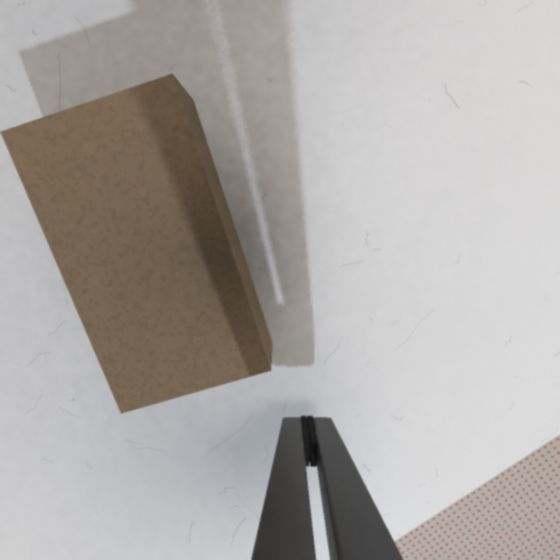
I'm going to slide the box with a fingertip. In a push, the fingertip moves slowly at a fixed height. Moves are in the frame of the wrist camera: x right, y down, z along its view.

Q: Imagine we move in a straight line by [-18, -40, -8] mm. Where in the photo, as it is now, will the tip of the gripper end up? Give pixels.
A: [252, 313]

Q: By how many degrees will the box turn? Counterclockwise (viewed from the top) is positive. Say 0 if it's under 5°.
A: 8

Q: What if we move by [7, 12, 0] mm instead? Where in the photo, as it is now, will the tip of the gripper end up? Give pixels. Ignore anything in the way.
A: [326, 460]
